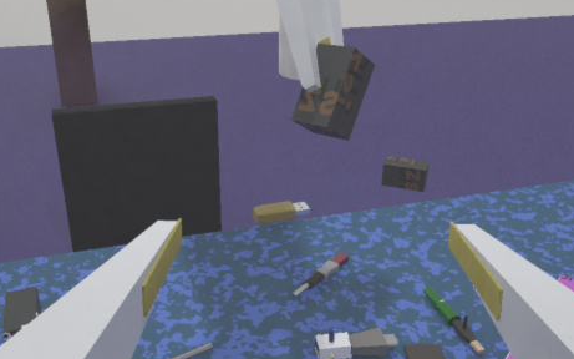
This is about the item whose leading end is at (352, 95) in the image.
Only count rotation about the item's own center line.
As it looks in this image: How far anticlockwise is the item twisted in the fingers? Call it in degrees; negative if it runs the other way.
4
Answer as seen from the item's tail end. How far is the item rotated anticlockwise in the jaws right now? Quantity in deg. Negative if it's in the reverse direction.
-4
